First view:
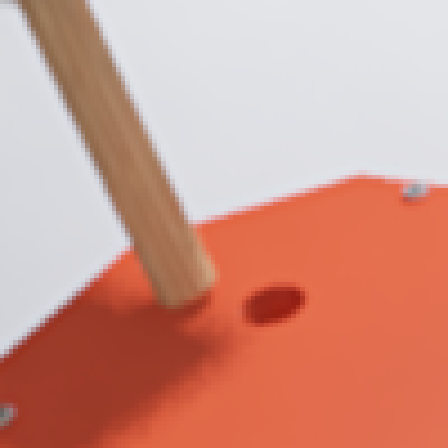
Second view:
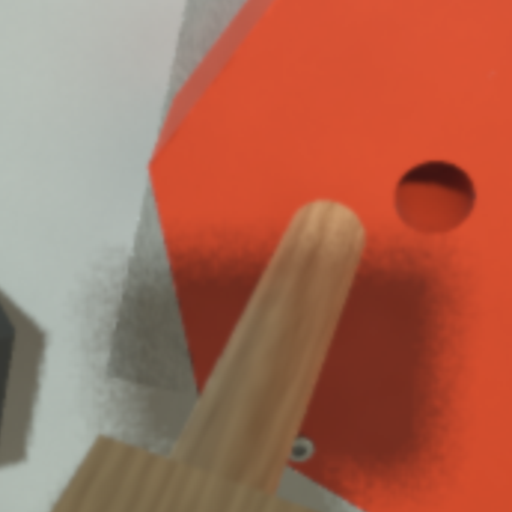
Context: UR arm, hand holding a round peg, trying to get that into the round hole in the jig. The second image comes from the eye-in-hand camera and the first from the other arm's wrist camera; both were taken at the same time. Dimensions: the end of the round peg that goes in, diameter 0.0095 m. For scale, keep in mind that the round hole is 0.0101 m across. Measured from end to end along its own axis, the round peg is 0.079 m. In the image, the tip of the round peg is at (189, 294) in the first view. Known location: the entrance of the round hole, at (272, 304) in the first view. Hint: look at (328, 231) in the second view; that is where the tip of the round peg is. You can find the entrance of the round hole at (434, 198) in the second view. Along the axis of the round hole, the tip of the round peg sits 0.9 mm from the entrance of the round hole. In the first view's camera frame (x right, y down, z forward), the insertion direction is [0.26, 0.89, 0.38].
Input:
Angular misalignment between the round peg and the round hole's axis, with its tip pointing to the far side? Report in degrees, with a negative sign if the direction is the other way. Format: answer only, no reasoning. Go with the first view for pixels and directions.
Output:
-9
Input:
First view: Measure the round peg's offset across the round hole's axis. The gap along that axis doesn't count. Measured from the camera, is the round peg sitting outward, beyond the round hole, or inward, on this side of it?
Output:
Outward
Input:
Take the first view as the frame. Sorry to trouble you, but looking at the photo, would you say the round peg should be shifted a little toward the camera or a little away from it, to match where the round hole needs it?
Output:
toward
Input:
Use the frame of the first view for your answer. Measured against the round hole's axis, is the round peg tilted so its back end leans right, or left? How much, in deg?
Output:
Left, 7°
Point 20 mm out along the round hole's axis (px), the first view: (235, 186)
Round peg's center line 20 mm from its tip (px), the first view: (133, 176)
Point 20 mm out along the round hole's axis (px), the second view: (452, 280)
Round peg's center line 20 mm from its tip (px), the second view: (291, 316)
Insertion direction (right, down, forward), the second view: [0.00, -0.44, 0.90]
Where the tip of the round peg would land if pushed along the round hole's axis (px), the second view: (328, 228)
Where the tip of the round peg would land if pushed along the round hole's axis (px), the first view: (191, 298)
